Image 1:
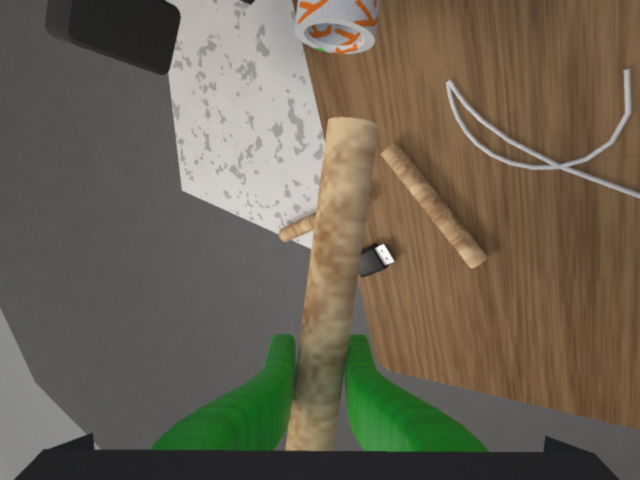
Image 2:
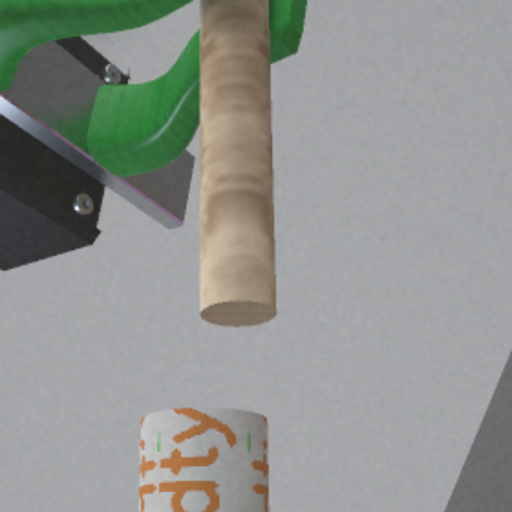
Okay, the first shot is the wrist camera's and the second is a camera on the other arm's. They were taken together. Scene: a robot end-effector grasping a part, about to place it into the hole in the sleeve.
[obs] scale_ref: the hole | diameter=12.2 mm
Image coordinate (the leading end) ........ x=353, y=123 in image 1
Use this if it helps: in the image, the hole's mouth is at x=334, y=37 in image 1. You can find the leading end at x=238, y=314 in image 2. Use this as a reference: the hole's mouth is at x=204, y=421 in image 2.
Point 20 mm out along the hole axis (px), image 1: x=322, y=128
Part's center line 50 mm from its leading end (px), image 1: x=325, y=332
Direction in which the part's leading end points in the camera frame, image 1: [0.13, -0.99, -0.09]
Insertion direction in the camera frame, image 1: [0.13, -0.99, -0.09]
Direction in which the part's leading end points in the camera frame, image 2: [0.00, 0.97, -0.25]
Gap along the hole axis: 17.9 mm
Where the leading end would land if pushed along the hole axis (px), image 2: x=239, y=427
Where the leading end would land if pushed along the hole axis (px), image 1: x=364, y=44
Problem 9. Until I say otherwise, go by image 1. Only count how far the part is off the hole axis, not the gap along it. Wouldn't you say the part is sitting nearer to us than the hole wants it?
No
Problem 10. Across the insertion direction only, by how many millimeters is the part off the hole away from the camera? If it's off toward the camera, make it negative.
+1.3 mm
